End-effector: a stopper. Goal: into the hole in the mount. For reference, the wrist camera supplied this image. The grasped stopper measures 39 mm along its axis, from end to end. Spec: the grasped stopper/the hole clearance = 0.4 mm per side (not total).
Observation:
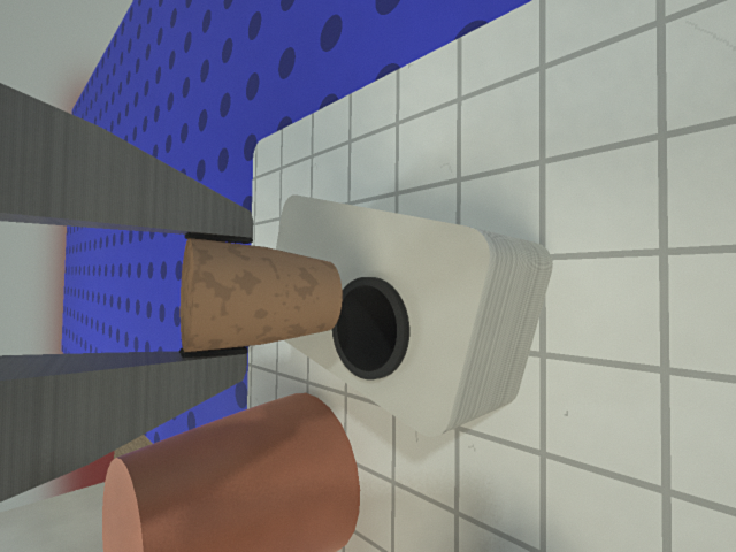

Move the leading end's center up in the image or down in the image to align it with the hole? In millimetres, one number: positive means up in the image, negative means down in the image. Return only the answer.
-10.6
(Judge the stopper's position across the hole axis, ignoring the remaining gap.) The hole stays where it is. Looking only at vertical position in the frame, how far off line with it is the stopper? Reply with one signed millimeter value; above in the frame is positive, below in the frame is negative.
+10.6 mm
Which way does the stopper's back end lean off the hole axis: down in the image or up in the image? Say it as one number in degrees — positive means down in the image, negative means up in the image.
-2
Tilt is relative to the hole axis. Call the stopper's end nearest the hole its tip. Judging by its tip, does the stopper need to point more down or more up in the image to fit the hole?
up
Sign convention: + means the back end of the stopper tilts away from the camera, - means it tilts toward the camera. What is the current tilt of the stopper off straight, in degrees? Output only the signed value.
+14
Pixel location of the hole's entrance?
(364,327)
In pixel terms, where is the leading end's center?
(326,296)
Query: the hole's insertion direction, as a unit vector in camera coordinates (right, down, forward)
[0.71, 0.03, 0.71]
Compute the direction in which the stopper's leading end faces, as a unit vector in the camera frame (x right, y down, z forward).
[0.86, 0.04, 0.52]
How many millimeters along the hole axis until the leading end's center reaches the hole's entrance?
14.3 mm
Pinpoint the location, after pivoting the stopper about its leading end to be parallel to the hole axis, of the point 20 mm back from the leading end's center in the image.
(268,296)
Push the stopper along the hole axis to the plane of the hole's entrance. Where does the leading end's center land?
(359,295)
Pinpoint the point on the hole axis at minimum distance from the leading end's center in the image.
(330,330)
